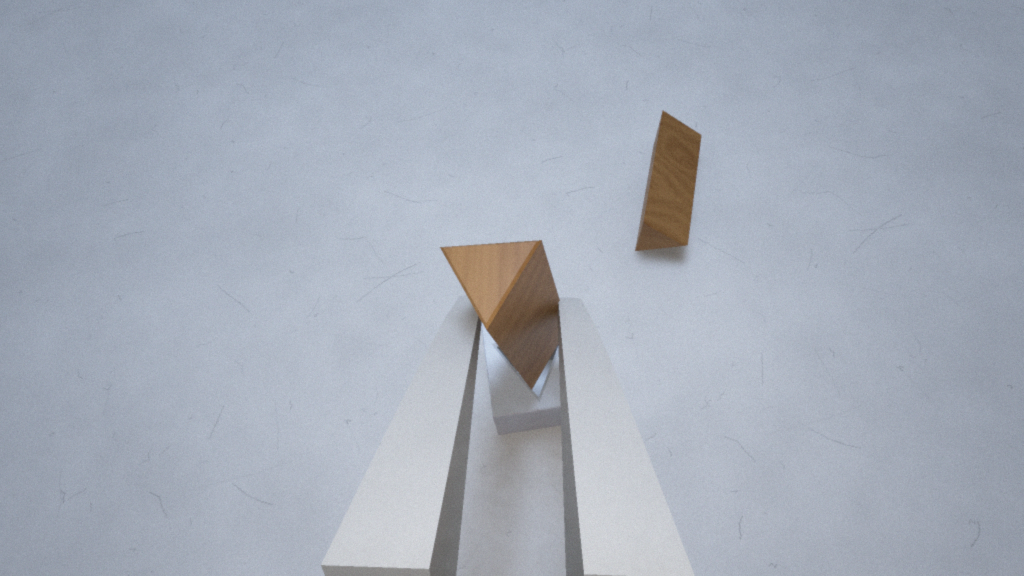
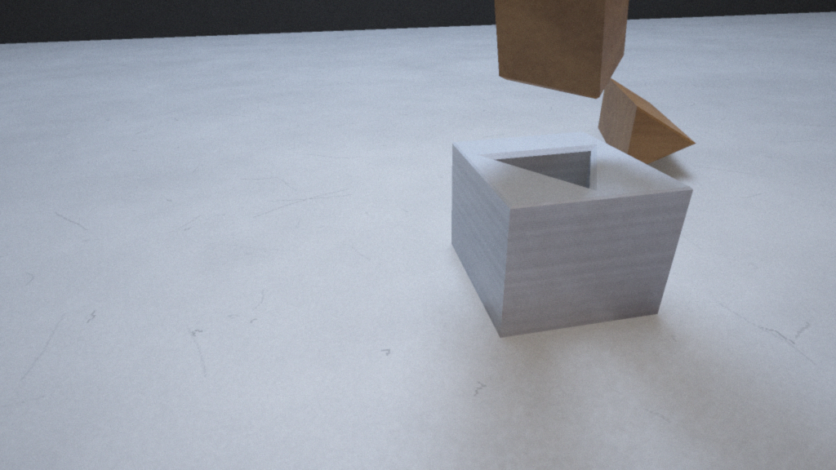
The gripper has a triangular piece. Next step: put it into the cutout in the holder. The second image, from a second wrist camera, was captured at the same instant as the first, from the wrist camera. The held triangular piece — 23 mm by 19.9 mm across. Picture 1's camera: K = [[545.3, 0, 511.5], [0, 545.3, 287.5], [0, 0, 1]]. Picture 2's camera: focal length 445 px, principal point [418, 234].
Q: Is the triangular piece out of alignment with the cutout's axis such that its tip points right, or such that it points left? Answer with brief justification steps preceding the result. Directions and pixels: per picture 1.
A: Tip at [532, 348]
50 mm back along its center line: [499, 290]
If it were straight, that would be at [528, 272]
The difference has a component of 29.8 px left
At about 4.26 px/mm, that's 29.8 / 4.26 = 7.0 mm
Its top leans asin(7.0 / 50) = 8° that way, so its tip points right
So: right
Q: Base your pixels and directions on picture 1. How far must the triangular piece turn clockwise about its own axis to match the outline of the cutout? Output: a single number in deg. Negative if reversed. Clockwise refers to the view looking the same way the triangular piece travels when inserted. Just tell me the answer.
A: -10
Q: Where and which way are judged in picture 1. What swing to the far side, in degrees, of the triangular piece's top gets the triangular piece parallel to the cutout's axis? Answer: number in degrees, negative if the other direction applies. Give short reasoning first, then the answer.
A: Tip at [532, 348]
50 mm back along its center line: [499, 290]
If it were straight, that would be at [528, 272]
The difference has a component of 15.8 px to the near side
At about 3.76 px/mm, that's 15.8 / 3.76 = 4.2 mm
Its top leans asin(4.2 / 50) = 5° that way, so its tip points to the far side
So: 5
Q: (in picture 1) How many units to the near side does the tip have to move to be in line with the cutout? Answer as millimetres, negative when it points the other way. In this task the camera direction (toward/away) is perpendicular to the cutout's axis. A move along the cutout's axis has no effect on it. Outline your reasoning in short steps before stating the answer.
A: Picture 1: tip at [532, 348], cutout at [532, 358]
Picture 2: tip at [571, 78], cutout at [554, 161]
Let g be the gap along the axis, d the offset away from picture 1's camera, and s the offset to the right in picture 1
s ≈ 0.2 mm
In picture 1 it looks 3.0 mm out along the axis: 0.34 g + 0.94 d = 3.0
In picture 2 it looks 14.3 mm out along the axis: 0.95 g + 0.3 d + 0.12 s = 14.3
Solving: g = 15.8 mm, d = -2.5 mm
So: -2.5
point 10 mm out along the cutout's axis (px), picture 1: [531, 348]
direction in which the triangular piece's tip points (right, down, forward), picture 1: [0.19, 0.37, 0.91]
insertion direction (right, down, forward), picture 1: [0.05, 0.46, 0.89]
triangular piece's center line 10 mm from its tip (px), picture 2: [573, 15]
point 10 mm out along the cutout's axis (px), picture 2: [561, 109]
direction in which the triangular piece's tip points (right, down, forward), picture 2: [0.16, 0.82, 0.55]
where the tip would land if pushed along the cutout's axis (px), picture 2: [560, 165]
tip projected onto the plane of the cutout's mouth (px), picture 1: [533, 365]
